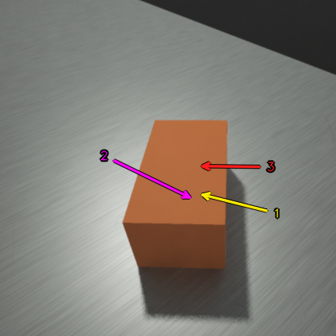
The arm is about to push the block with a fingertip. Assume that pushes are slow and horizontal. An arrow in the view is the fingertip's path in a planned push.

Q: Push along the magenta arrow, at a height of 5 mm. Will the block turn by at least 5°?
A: Yes
